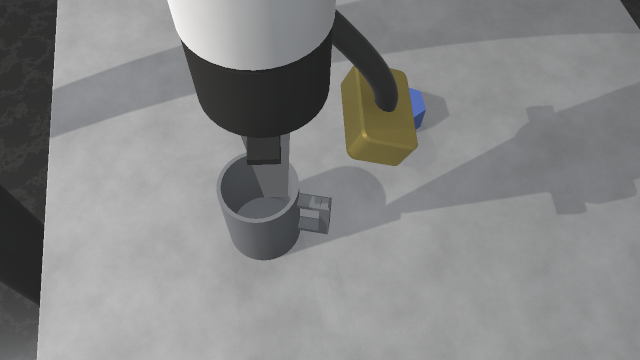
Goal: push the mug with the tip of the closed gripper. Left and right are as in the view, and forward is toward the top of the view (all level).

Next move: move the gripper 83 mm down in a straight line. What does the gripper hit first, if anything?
The mug
